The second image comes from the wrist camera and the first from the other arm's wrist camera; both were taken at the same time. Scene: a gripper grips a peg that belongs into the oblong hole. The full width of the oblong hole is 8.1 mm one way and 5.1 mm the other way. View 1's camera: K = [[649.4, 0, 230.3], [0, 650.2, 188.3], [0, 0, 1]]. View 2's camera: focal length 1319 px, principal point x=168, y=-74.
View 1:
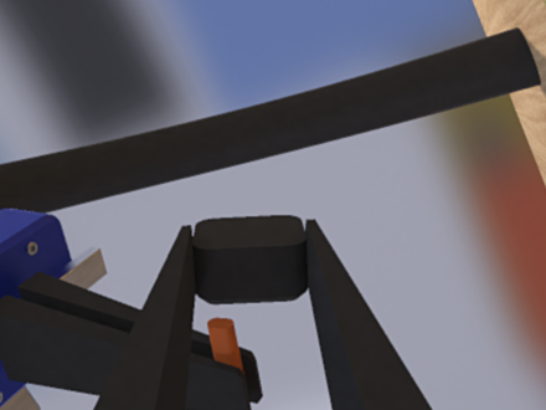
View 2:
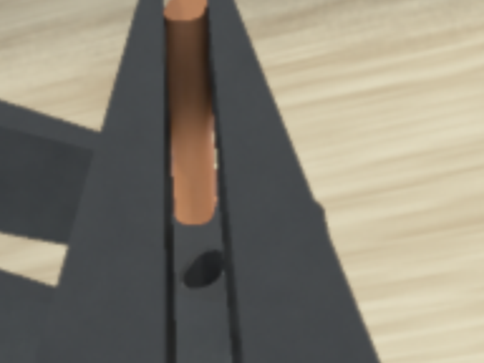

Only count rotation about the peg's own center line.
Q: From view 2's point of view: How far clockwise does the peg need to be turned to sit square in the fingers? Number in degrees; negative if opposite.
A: -11
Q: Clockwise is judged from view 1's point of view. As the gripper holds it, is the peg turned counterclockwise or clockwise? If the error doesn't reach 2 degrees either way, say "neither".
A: Counterclockwise
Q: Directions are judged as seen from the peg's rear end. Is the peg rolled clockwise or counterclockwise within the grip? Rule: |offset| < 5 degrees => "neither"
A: Clockwise
